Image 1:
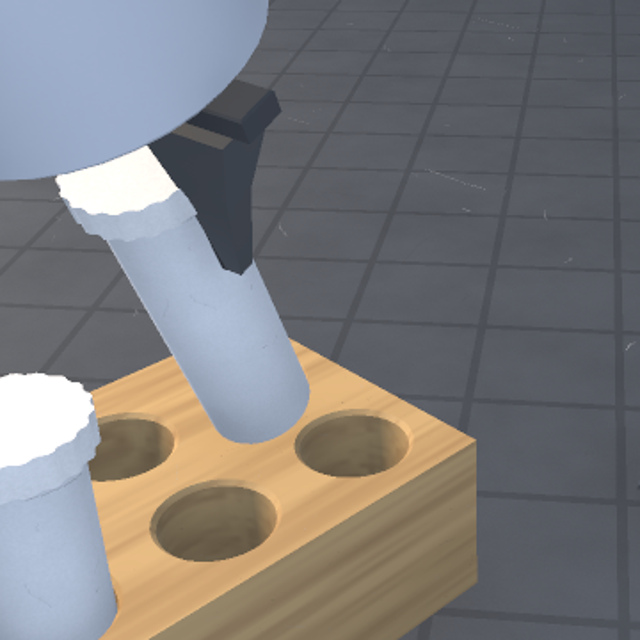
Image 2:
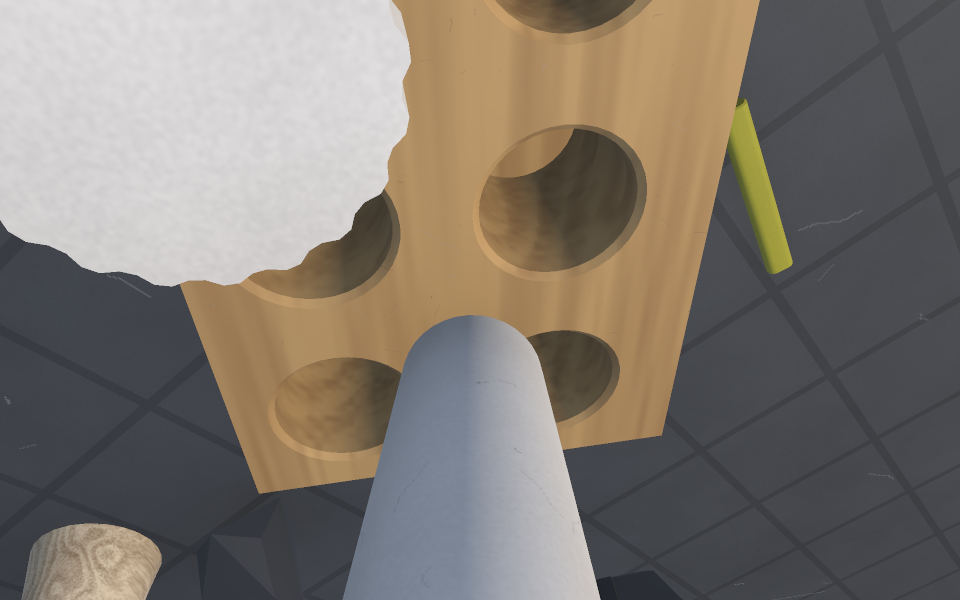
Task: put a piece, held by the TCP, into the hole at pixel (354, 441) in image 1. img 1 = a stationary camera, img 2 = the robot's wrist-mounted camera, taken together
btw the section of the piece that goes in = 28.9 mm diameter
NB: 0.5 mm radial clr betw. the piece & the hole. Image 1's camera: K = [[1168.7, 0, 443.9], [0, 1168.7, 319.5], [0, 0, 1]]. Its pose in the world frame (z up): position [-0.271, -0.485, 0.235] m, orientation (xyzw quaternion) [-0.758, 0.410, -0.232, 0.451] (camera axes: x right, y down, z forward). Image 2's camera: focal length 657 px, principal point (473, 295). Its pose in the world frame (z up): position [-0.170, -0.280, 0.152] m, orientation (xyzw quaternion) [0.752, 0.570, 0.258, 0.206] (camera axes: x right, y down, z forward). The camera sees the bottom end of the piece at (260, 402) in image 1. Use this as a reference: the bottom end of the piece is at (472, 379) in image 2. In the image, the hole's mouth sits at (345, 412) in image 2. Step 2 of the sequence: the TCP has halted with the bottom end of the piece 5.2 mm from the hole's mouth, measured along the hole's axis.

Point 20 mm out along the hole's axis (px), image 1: (350, 379)
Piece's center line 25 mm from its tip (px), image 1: (232, 348)
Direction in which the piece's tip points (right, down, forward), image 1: [0.18, 0.63, 0.75]
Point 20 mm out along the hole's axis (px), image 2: (345, 489)
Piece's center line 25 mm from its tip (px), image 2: (472, 439)
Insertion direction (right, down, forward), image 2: [-0.15, -0.60, 0.78]
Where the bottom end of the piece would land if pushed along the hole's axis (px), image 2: (468, 362)
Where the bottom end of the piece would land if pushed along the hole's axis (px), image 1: (262, 418)
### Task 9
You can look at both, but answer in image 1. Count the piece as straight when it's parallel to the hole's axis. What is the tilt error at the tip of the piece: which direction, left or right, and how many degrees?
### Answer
Right, 12°
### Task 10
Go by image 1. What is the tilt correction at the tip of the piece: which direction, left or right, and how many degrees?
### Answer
Left, 12°
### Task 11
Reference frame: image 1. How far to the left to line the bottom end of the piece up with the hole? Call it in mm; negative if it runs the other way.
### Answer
-24.6
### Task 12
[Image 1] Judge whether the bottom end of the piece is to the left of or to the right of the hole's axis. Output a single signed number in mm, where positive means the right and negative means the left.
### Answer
-24.6
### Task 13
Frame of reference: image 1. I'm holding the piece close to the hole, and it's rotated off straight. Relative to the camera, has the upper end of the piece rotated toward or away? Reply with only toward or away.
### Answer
toward
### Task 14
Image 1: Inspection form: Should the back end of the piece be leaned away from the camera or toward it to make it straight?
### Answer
The back end should be leaned 19° away from the camera.
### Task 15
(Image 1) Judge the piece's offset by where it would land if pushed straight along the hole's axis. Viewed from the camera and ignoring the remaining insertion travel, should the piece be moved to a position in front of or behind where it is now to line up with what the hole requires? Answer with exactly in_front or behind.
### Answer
in_front
